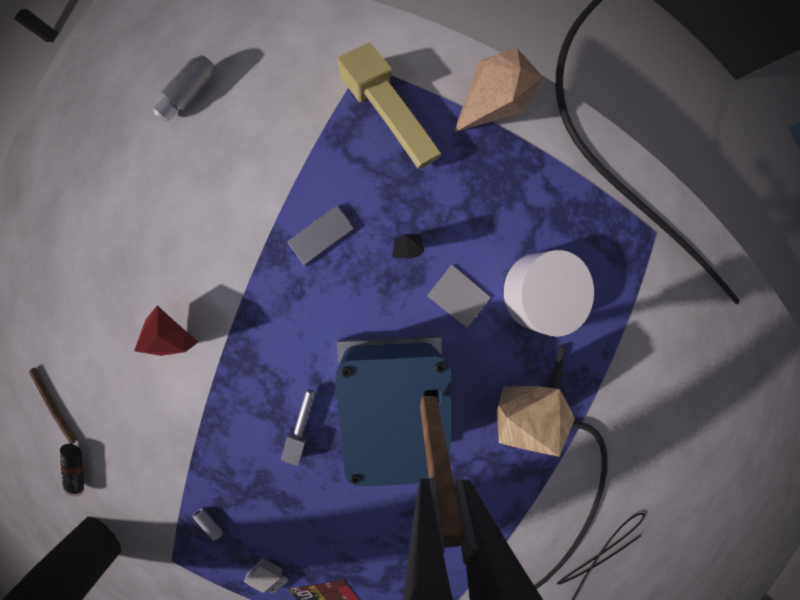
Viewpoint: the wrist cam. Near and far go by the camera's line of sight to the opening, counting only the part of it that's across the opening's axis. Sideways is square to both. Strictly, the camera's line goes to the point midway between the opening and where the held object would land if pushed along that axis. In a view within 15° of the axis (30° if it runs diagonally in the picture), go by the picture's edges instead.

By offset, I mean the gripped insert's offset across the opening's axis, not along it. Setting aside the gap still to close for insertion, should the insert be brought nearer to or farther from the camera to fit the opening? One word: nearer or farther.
farther
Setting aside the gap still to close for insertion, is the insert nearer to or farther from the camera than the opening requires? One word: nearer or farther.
nearer
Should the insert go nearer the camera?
No
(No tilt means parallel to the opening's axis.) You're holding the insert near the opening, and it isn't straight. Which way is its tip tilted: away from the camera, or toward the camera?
toward
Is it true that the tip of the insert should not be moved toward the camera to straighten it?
Yes
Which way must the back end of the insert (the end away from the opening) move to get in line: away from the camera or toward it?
Toward it
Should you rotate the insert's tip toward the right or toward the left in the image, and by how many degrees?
Toward the left, 8°
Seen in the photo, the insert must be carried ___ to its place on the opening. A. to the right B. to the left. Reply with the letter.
A
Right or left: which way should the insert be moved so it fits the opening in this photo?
right
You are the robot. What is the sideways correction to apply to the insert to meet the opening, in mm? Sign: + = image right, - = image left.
+2.5 mm
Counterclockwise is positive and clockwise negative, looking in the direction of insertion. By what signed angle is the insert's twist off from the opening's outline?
-8°
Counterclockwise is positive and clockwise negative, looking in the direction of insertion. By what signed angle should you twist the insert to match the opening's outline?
+8°
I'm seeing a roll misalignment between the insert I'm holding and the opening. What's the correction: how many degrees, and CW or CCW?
8° CCW
